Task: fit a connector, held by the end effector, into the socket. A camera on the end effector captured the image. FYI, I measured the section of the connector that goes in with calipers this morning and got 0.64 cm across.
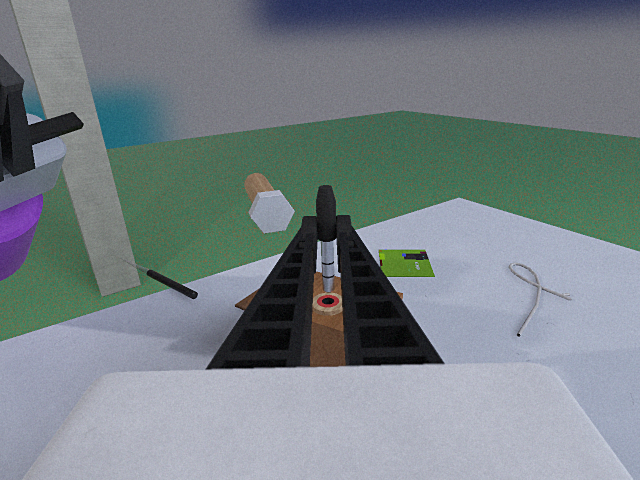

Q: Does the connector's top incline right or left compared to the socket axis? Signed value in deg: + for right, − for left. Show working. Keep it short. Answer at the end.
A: Tip at [328, 290]
50 mm back along its center line: [325, 198]
If it were straight, that would be at [325, 198]
The difference has a component of 0.0 px right
At about 2.13 px/mm, that's 0.0 / 2.13 = 0.0 mm
Its top leans asin(0.0 / 50) = 0° that way
So: 0
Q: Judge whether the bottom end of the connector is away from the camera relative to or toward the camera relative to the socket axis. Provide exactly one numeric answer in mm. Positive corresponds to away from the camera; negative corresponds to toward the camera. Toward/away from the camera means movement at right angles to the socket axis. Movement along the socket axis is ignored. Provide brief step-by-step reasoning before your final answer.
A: Tip at [328, 290], socket at [328, 301]
Gap along the axis ≈ 8.0 mm
Pushed straight in, it lands at [329, 303]
Its miss has a component of 2.3 px toward the camera
Scale that way ≈ 1.04 px/mm
Offset = 2.3 / 1.04 = 2.2 mm
So: -2.2
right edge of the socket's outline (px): [334, 300]
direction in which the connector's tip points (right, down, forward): [0.03, 0.91, 0.41]
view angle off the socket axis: 57°
